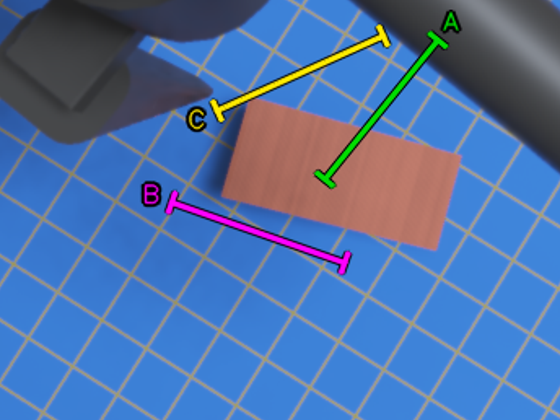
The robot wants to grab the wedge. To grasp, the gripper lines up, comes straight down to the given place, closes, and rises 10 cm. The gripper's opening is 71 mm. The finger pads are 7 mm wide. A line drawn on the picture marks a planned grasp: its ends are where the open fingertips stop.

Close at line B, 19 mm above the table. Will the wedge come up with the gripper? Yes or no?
No
